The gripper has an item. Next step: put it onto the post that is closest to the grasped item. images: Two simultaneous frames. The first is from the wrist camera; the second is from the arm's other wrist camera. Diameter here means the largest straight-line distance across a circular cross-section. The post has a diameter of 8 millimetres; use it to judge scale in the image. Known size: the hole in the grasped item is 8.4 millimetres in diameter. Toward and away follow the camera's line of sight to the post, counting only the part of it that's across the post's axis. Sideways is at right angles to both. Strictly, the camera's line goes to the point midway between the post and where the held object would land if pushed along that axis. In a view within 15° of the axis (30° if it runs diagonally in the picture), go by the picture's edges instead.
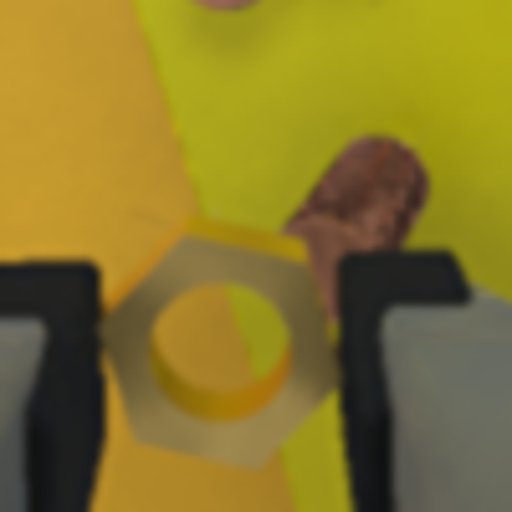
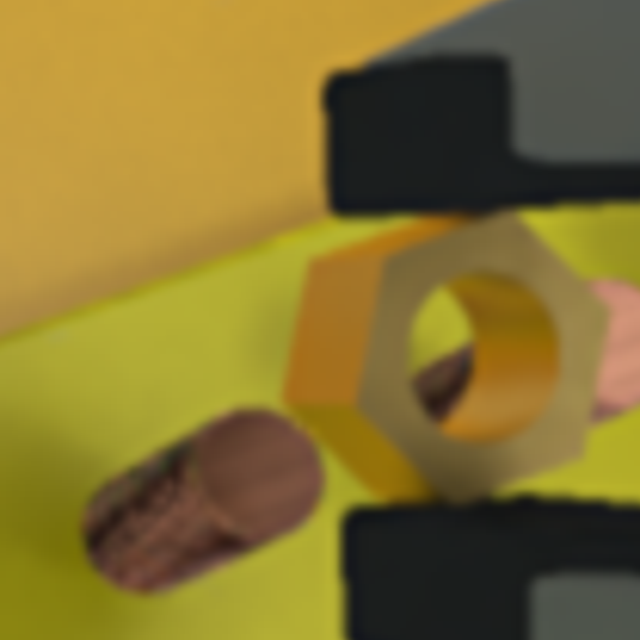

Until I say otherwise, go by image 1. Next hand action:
Tilt the item's tail end 15° left and 8° down in the image, pivoting on its leading end. Shift the item 2.8 mm right and 1.8 mm down in the image. Then push it straight on.
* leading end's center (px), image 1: [222, 324]
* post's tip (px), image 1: [321, 272]
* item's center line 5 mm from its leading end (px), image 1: [221, 345]
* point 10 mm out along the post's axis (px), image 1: [284, 327]
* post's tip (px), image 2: [260, 471]
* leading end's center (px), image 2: [401, 356]
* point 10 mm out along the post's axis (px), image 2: [334, 431]
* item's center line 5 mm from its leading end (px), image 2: [462, 357]
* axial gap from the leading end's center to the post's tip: 14.8 mm
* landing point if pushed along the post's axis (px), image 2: [285, 422]
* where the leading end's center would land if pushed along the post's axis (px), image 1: [281, 243]
